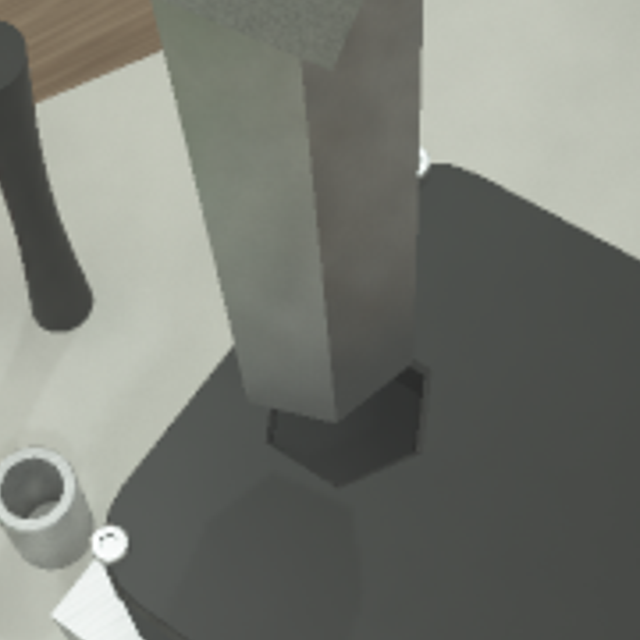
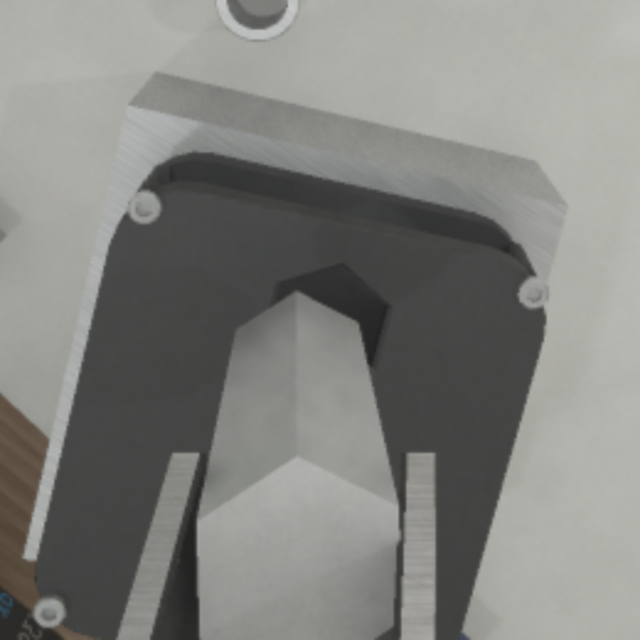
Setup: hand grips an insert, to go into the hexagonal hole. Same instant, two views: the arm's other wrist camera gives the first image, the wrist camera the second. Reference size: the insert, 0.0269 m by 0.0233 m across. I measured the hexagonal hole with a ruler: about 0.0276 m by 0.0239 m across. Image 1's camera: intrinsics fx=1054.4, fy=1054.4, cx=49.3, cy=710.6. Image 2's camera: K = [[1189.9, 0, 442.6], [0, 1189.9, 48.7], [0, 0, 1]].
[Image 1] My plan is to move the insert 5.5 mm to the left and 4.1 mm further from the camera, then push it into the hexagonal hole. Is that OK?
No. That move goes the wrong way. Swing the insert's tail end 8 degrees to the right and 4 degrees nearer to the camera, pivoting on its tip. Twist it 15 degrees clockwise, as seen from its tail end. Move the insert 5.5 mm to the right and 4.1 mm further from the camera. Then slide it straight in.
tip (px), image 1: [321, 343]
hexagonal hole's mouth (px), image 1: [348, 406]
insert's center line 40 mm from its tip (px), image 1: [298, 134]
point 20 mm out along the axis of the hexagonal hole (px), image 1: [359, 345]
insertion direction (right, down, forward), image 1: [0.19, 0.18, 0.97]
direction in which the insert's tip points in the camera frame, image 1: [0.30, 0.26, 0.92]
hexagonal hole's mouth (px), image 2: [326, 327]
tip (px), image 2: [298, 360]
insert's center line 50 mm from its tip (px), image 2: [299, 450]
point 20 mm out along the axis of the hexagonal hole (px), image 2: [326, 365]
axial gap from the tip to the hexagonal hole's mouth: 27.2 mm
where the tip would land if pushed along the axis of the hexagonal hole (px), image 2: [301, 309]
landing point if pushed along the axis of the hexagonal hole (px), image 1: [311, 425]
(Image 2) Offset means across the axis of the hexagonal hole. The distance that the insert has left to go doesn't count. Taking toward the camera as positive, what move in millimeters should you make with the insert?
-4.2 mm
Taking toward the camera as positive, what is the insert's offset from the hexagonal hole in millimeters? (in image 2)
4.2 mm
